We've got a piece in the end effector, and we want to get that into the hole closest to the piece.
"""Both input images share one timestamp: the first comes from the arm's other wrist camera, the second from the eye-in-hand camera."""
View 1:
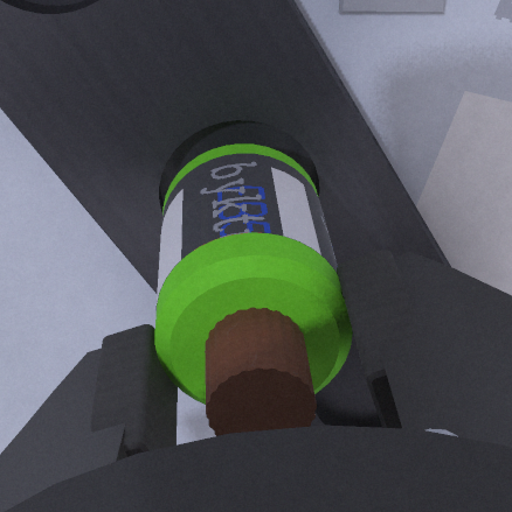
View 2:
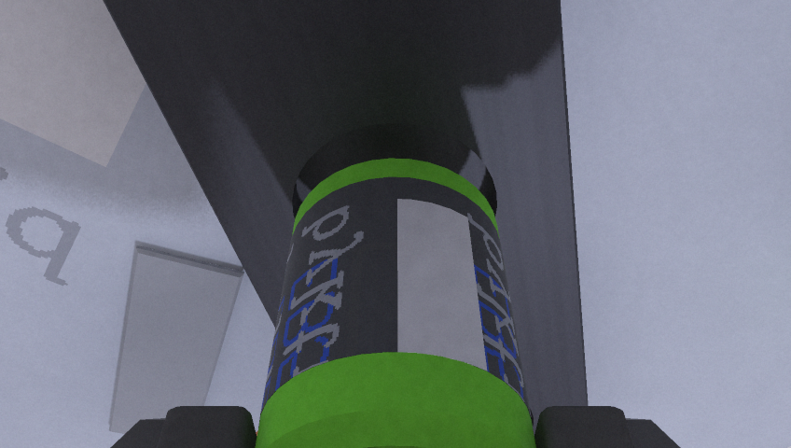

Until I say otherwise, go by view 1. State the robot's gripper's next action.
It's lined up and straight, so guide it straight in.
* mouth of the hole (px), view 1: [239, 194]
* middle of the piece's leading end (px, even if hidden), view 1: [241, 209]
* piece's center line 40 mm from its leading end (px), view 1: [256, 359]
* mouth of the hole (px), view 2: [394, 210]
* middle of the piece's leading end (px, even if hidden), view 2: [395, 231]
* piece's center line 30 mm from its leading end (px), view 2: [395, 435]
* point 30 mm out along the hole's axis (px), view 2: [394, 395]
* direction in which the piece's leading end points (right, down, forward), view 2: [0.00, -0.66, 0.76]
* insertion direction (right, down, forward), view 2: [0.00, -0.65, 0.76]
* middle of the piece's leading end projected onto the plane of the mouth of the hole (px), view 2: [395, 208]
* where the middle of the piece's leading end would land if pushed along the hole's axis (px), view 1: [239, 196]
